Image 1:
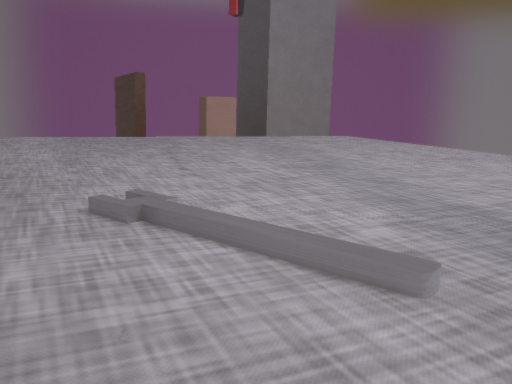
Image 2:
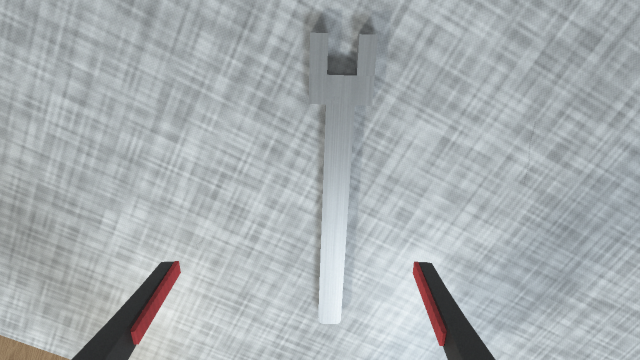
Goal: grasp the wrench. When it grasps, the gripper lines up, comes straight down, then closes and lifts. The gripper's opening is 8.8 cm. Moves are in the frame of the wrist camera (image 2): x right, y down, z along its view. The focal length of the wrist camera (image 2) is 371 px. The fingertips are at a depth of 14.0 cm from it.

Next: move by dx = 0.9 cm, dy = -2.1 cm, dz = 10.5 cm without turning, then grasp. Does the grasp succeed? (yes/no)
no
